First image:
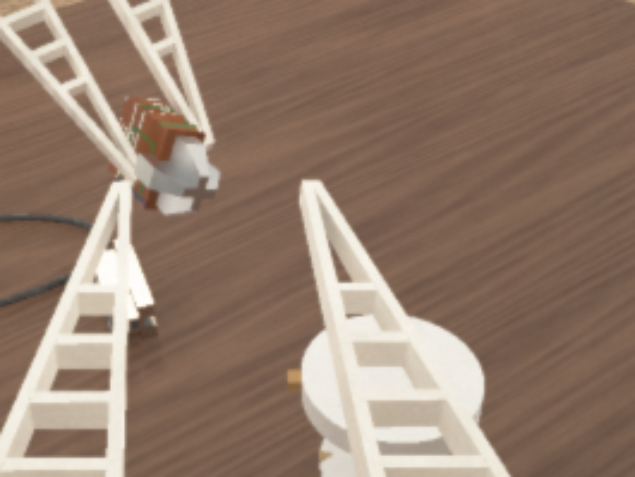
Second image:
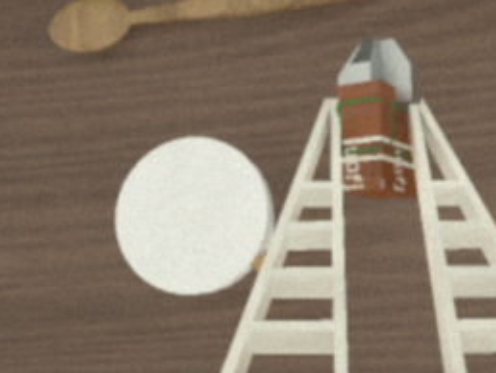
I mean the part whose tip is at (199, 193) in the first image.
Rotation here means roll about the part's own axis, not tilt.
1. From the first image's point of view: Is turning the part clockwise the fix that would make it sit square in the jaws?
No
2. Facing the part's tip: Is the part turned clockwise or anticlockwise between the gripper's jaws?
Clockwise
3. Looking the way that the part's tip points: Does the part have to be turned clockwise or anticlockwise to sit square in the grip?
Clockwise
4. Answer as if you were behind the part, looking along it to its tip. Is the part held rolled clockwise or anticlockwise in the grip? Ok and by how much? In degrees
31° anticlockwise
